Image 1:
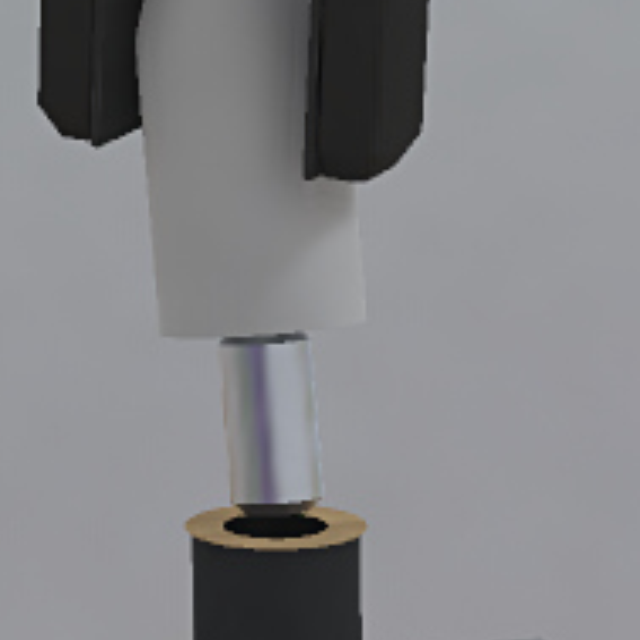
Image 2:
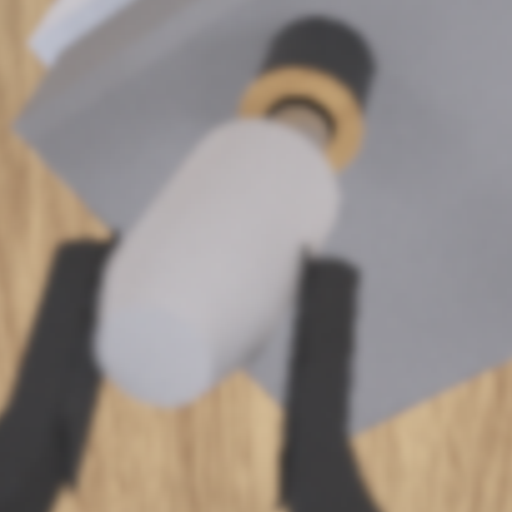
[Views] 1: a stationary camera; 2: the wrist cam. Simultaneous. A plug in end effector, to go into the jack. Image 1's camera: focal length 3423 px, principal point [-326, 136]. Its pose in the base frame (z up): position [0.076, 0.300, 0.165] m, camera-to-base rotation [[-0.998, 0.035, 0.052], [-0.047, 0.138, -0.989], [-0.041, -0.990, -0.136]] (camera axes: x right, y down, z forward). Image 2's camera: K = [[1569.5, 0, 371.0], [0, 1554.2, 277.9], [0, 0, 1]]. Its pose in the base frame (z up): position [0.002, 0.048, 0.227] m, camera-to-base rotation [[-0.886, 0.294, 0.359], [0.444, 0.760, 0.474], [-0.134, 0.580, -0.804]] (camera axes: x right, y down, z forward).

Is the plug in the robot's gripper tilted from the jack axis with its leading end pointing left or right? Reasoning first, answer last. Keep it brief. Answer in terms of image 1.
Leading end at [277, 511]
20 mm back along its center line: [249, 175]
If it were straight, that would be at [272, 178]
The difference has a component of 22.2 px left
At about 17.12 px/mm, that's 22.2 / 17.12 = 1.3 mm
Its tail end leans asin(1.3 / 20) = 4° that way, so its leading end points right
Answer: Right

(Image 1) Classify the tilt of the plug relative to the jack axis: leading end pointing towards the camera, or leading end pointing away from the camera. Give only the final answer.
Towards

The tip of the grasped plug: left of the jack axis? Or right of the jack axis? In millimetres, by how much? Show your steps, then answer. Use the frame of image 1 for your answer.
Leading end at [277, 511], jack at [275, 526]
Gap along the axis ≈ 0.9 mm
Pushed straight in, it lands at [278, 526]
Its miss has a component of 2.8 px right
Scale that way ≈ 16.99 px/mm
Offset = 2.8 / 16.99 = 0.2 mm
Answer: 0.2 mm right

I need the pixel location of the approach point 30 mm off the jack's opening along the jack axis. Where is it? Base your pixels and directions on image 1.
[266, 24]

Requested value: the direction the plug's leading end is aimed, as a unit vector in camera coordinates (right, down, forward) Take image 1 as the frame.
[0.09, 1.00, 0.01]

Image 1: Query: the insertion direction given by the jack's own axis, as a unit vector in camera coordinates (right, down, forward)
[0.04, 0.99, 0.14]

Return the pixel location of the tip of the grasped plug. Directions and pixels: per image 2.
[300, 132]

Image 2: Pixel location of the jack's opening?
[300, 125]

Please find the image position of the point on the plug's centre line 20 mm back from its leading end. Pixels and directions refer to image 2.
[227, 244]

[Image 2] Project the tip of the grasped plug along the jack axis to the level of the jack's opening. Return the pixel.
[302, 126]

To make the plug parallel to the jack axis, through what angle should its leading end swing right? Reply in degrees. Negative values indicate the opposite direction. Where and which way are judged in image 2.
-7

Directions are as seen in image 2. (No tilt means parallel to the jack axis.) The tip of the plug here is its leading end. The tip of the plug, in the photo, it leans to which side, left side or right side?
right

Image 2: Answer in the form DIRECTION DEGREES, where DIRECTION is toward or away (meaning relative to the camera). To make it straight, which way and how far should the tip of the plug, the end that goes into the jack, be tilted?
toward 3
